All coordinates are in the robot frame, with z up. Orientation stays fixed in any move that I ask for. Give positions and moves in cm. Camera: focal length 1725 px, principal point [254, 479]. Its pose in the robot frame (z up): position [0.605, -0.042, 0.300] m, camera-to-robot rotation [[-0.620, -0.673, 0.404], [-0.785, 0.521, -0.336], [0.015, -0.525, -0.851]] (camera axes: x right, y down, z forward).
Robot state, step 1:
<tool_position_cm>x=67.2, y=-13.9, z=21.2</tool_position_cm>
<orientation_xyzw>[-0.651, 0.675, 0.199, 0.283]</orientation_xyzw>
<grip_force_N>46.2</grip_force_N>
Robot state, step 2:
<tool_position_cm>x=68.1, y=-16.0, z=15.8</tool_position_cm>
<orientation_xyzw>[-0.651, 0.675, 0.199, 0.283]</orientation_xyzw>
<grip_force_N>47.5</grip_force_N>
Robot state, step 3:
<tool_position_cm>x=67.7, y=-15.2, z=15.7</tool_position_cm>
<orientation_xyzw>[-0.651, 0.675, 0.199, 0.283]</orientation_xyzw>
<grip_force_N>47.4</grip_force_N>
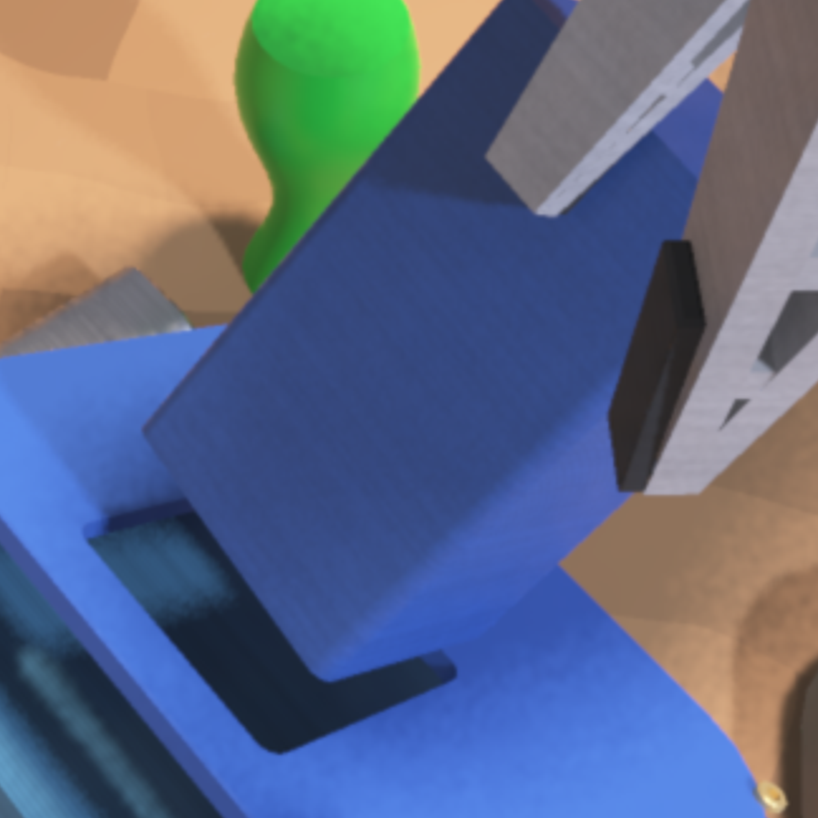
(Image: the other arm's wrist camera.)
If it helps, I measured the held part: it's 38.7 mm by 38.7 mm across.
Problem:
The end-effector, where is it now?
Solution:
x=67.7, y=-15.2, z=15.7
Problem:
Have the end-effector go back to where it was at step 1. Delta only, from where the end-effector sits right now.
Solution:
x=-0.5, y=1.3, z=5.5
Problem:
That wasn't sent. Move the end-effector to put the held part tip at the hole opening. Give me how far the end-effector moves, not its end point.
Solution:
x=0.0, y=0.6, z=-1.1
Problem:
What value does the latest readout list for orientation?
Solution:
[-0.651, 0.675, 0.199, 0.283]
